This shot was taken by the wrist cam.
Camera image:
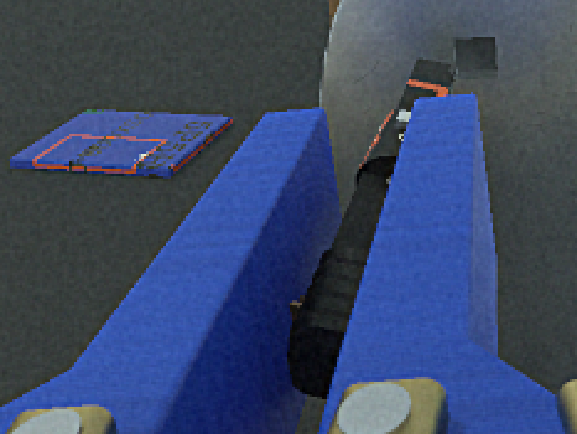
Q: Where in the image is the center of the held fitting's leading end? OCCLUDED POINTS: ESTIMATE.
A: (434, 78)
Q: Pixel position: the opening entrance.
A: (475, 58)
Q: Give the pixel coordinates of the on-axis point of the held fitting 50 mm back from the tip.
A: (345, 329)
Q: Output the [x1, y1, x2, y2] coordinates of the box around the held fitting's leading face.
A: [412, 56, 456, 99]
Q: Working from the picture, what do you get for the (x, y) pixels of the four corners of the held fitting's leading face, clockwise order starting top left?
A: (418, 56), (456, 64), (451, 99), (412, 91)
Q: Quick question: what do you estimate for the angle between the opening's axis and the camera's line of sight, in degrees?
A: 21.2°
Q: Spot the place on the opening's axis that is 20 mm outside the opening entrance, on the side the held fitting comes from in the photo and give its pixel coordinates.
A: (466, 110)
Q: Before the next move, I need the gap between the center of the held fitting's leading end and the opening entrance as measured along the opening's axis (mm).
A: 7 mm
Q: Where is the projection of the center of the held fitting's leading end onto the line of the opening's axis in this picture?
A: (472, 74)
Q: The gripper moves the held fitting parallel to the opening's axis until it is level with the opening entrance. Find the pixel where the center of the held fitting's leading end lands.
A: (438, 61)
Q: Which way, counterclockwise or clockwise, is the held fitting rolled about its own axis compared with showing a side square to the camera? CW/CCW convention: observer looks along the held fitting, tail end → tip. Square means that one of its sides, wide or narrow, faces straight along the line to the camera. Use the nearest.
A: counterclockwise
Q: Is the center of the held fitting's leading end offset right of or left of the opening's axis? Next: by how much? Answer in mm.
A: left, 6 mm
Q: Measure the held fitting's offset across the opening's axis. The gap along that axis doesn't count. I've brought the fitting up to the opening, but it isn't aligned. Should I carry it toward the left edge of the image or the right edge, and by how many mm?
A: The right edge, 6 mm
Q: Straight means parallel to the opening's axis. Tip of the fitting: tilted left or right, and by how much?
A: Right by 3.1°
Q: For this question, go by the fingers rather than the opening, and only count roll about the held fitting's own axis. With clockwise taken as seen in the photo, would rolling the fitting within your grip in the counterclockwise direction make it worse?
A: No
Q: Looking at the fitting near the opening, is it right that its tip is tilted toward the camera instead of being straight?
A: Yes
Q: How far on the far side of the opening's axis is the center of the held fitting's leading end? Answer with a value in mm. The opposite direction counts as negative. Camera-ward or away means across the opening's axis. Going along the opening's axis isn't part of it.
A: 2
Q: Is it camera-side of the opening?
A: No.
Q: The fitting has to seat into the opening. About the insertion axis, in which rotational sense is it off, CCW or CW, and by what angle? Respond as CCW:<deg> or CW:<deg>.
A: CW:13.3
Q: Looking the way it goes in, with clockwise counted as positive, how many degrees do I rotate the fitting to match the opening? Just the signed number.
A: -13.3
